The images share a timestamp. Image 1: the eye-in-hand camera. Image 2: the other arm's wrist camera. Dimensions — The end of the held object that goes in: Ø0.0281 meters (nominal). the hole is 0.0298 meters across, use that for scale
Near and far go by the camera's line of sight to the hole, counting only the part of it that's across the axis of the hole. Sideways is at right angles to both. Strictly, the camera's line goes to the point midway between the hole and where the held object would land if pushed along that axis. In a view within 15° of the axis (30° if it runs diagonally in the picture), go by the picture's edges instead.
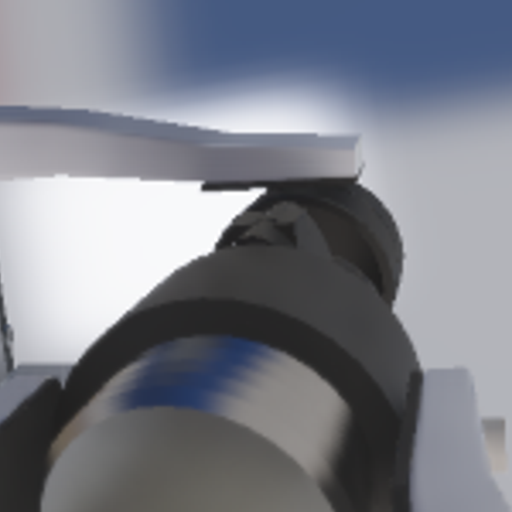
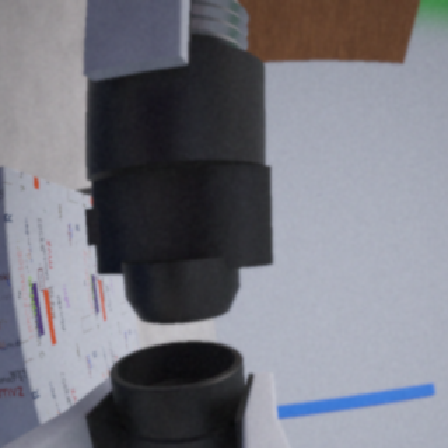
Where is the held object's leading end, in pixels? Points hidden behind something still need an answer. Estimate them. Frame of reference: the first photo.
(308, 322)
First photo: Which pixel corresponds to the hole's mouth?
(298, 288)
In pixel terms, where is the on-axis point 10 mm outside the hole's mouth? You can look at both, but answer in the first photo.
(288, 305)
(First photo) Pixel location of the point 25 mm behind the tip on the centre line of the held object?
(279, 377)
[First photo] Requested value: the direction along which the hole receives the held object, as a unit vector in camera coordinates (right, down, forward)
[-0.03, -0.26, 0.97]
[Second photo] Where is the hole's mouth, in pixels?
(175, 361)
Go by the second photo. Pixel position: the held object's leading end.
(184, 311)
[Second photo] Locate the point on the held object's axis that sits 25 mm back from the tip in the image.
(177, 207)
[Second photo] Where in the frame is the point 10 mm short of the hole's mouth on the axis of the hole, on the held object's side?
(171, 322)
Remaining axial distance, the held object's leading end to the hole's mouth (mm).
12 mm
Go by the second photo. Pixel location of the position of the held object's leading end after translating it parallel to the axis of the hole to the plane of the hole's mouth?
(188, 356)
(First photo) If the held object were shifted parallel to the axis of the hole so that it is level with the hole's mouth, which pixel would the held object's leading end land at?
(319, 302)
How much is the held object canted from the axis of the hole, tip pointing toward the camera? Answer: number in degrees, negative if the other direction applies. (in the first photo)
-0.3
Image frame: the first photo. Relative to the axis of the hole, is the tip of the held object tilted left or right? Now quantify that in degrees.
0.0°
